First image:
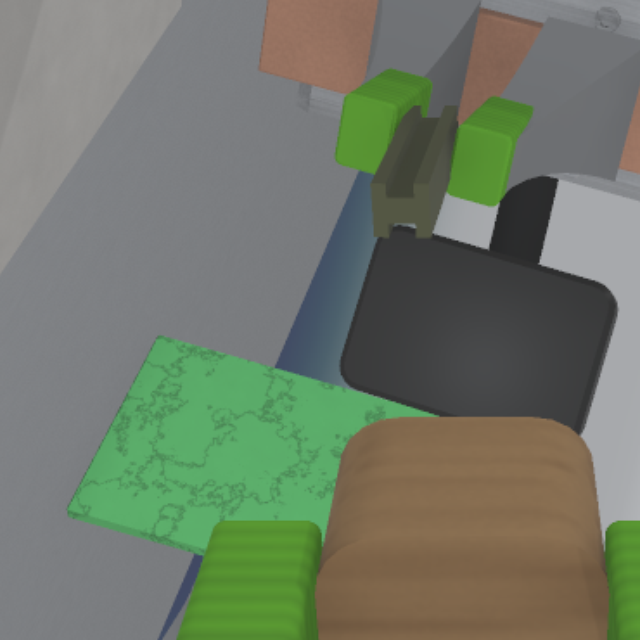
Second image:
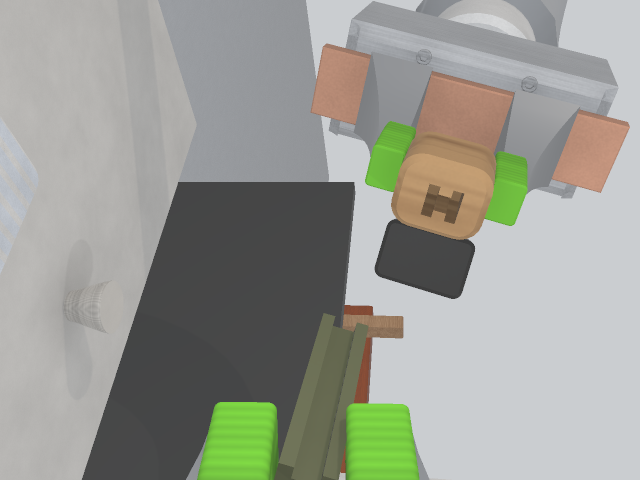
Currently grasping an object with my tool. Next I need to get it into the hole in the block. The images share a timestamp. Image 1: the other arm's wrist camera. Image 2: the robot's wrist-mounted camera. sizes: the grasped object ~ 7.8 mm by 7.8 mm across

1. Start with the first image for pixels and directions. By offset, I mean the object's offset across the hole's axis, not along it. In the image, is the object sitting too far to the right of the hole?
No

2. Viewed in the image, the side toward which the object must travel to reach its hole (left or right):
Right

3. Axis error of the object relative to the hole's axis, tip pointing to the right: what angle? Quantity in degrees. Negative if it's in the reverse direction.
-5

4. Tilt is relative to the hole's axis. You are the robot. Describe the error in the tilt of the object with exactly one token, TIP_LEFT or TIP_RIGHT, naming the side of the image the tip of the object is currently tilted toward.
TIP_LEFT

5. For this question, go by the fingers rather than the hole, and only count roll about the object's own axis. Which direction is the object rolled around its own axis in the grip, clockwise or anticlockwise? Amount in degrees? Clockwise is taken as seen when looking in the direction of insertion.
12° clockwise

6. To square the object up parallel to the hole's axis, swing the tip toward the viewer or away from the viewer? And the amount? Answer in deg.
0°

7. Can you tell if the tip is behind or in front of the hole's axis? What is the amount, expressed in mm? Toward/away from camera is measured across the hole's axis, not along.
0.8 mm in front

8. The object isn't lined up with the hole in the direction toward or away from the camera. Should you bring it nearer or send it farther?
Farther
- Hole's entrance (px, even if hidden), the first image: (475, 489)
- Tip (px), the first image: (400, 211)
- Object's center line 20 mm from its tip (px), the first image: (422, 158)
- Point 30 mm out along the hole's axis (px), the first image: (479, 326)
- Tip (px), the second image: (340, 337)
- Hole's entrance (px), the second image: (442, 204)
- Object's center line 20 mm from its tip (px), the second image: (320, 418)
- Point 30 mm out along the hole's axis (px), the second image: (426, 266)
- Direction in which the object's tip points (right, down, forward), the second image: [0.17, -0.47, 0.87]
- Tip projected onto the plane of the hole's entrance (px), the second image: (396, 198)
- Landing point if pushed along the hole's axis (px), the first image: (354, 471)
